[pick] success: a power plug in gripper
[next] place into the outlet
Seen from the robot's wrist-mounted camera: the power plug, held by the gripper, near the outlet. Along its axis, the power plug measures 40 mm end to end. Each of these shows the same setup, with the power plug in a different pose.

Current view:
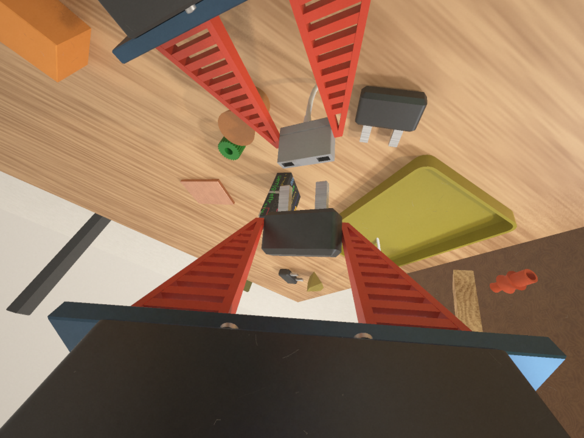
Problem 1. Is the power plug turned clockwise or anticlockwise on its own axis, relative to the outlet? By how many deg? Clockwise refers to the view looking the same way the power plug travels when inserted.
0.0°
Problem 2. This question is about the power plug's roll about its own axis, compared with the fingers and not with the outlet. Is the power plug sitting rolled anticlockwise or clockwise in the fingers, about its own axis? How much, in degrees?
23.2° anticlockwise
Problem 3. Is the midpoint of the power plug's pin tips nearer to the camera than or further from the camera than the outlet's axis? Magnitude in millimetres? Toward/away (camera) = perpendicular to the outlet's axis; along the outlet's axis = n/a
0.0 mm
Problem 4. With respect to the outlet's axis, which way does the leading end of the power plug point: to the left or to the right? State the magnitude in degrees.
0.0°

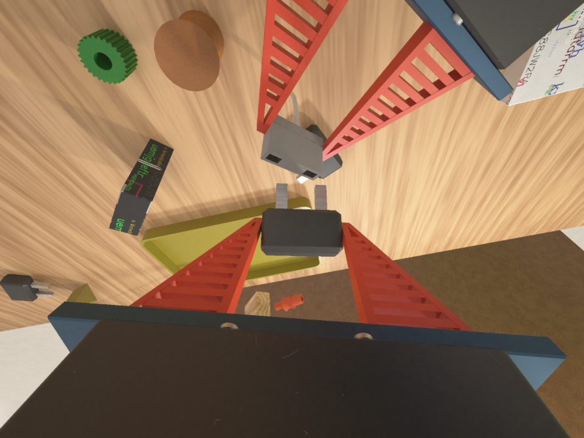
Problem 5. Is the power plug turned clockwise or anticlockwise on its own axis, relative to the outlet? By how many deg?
28.6° anticlockwise
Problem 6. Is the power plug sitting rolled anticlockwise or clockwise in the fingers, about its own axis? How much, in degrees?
5.3° clockwise
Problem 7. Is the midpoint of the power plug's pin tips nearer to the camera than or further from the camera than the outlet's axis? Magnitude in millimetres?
16.4 mm further
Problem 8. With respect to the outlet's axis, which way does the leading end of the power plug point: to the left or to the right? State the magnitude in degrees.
3.4° left

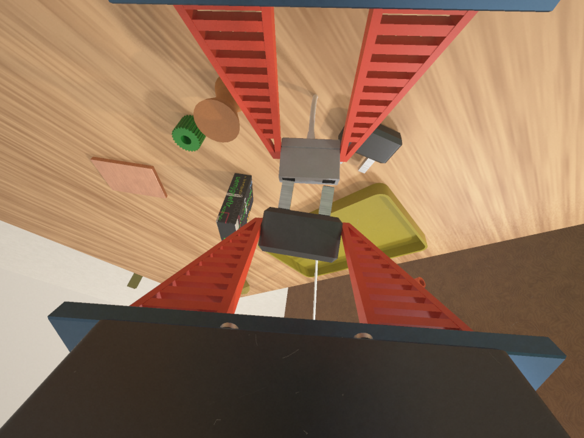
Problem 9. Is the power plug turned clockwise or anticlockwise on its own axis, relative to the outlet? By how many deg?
0.0°
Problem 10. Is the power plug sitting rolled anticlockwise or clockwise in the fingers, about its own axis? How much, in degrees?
0.5° anticlockwise
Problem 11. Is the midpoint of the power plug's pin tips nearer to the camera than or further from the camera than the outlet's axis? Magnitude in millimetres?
0.1 mm nearer
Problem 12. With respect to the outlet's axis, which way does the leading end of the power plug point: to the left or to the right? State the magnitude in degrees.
6.1° right

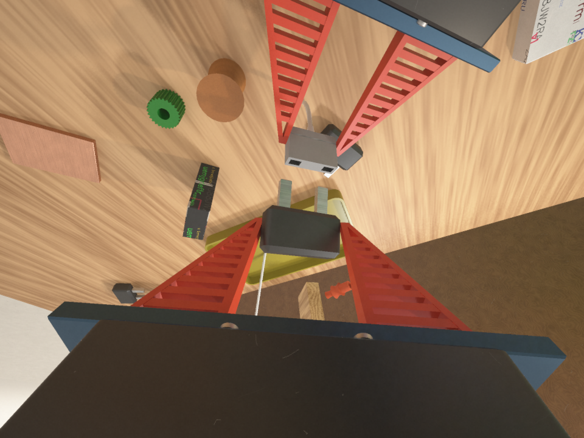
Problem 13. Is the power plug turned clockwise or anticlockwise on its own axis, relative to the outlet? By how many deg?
0.5° clockwise
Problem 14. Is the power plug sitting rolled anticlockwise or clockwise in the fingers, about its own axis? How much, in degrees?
21.6° clockwise
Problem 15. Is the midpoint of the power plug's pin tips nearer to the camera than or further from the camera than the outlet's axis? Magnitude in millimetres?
8.5 mm nearer
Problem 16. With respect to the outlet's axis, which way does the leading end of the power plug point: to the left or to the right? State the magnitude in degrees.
3.9° right

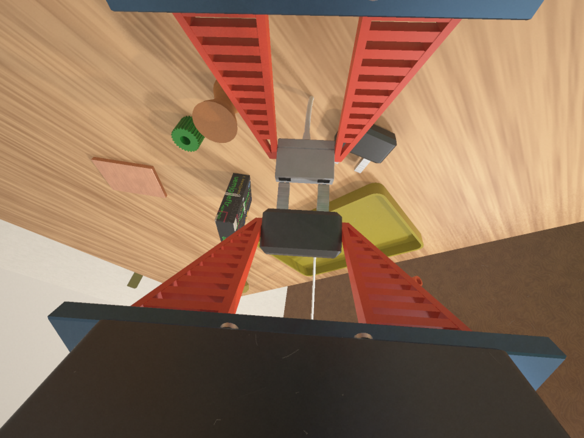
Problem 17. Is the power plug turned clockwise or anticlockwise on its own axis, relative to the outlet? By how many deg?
0.0°
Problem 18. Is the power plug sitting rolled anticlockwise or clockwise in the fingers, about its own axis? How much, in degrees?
0.0°
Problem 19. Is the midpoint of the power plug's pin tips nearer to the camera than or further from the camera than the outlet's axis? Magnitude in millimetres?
0.0 mm
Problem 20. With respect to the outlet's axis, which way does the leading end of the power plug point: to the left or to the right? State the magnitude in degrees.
0.0°

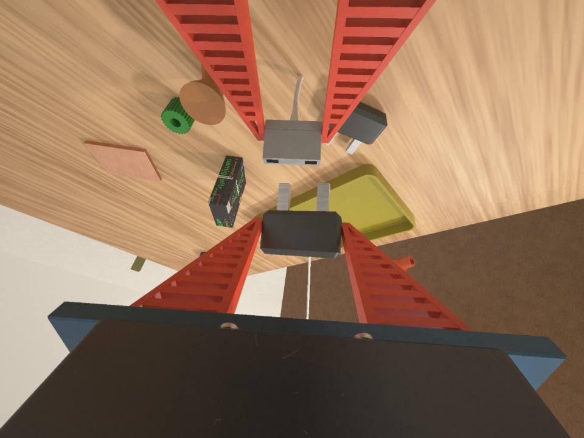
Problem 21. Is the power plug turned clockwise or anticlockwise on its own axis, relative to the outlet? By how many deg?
12.1° anticlockwise
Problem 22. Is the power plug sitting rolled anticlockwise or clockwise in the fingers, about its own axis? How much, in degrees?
12.1° anticlockwise
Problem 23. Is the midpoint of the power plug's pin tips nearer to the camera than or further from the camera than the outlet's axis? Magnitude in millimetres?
1.6 mm nearer
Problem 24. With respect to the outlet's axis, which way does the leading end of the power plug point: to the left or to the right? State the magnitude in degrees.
0.8° right

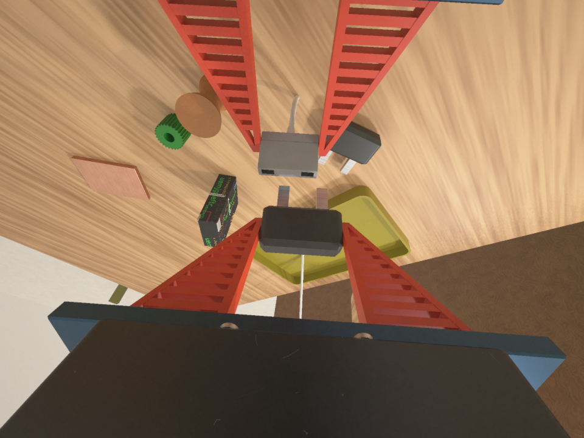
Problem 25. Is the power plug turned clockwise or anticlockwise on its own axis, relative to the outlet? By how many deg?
0.4° clockwise
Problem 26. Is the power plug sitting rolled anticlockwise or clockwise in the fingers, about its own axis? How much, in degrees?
2.3° clockwise
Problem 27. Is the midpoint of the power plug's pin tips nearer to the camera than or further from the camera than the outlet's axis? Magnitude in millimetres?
9.9 mm further
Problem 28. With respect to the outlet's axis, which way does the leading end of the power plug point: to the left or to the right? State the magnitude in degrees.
0.1° left

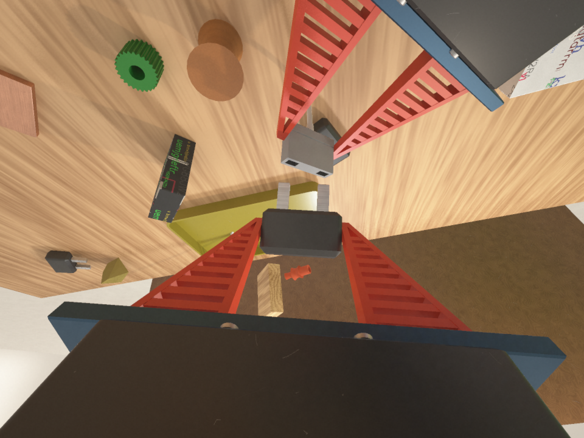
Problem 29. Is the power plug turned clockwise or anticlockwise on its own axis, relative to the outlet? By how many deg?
33.3° anticlockwise
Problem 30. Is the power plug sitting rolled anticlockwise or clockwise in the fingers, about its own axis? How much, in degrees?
0.0°
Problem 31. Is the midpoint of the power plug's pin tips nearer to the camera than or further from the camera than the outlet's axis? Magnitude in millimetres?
4.2 mm nearer
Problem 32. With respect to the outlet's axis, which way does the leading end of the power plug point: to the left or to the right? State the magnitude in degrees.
0.0°
